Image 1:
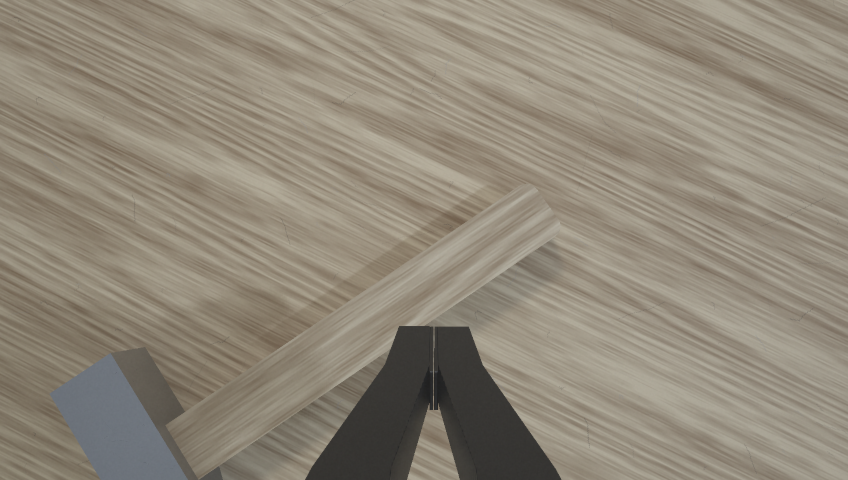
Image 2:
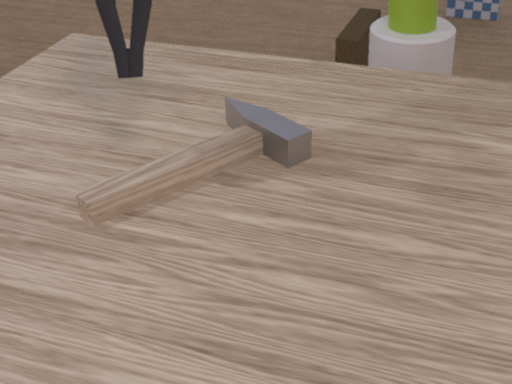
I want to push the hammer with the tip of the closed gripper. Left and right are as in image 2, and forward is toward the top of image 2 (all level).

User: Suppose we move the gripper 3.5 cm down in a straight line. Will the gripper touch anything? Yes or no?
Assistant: No
